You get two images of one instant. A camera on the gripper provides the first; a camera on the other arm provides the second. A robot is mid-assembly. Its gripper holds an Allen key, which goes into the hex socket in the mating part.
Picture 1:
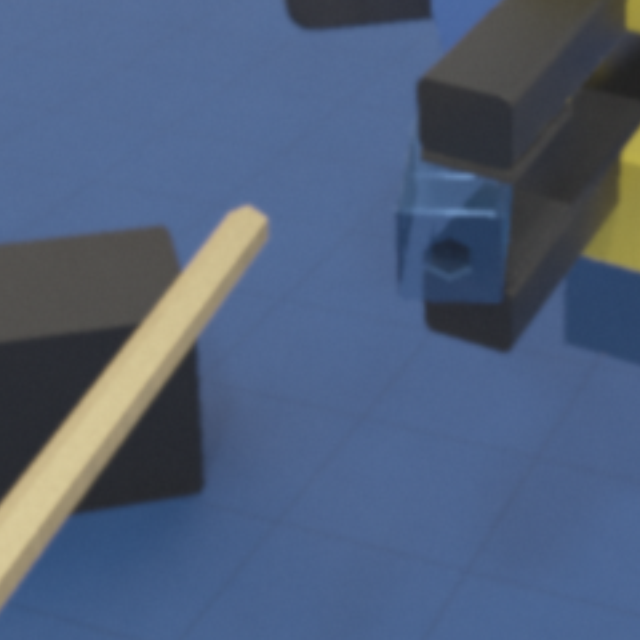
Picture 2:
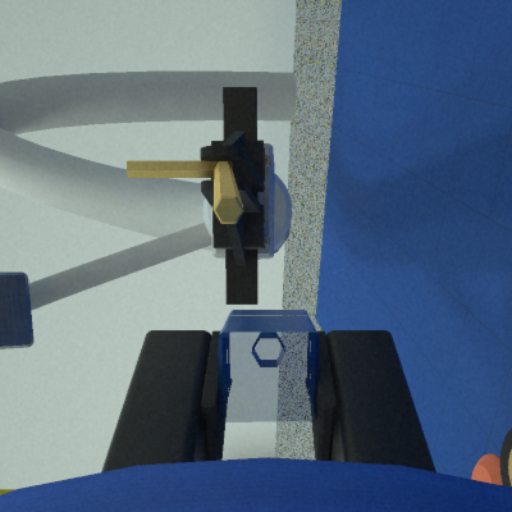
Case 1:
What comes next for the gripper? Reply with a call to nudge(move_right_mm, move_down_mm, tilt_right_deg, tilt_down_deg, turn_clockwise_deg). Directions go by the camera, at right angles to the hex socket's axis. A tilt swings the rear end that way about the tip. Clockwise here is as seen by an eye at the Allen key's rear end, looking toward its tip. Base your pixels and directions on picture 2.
nudge(7.0, 23.5, 5, 11, 0)
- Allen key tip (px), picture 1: (250, 224)
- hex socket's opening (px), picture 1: (449, 258)
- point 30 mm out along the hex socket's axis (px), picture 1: (425, 422)
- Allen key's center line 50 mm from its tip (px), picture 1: (55, 483)
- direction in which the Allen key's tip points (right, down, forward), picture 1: [0.25, -0.41, 0.88]
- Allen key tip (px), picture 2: (228, 210)
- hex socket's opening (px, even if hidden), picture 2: (268, 345)
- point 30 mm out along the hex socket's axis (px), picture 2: (268, 320)
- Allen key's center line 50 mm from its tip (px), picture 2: (224, 180)
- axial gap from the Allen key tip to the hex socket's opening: 4.0 mm
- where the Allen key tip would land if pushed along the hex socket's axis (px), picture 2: (227, 209)
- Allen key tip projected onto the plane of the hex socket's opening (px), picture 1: (256, 205)
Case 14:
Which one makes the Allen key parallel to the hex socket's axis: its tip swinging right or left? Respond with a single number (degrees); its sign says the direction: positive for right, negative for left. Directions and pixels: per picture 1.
-11
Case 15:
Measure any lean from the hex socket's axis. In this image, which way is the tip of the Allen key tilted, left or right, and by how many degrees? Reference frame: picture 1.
Right, 11 degrees
